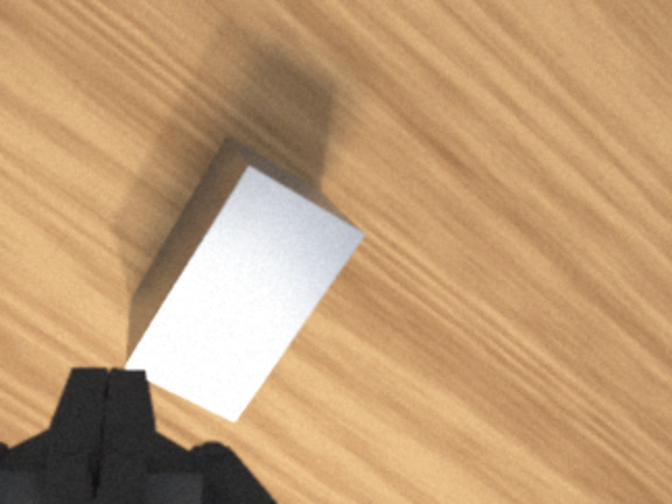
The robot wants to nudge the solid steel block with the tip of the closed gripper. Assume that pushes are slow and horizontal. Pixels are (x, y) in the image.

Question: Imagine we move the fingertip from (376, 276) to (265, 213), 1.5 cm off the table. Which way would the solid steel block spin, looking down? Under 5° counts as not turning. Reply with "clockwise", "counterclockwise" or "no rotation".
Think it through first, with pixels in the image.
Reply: In the image, it goes mostly left.
The center of mass is at (230, 272). Projected to the push's height, it's at (225, 257).
The push's line passes above the center of mass.
Pushing left, above the center of mass, turns it counterclockwise.
Answer: counterclockwise
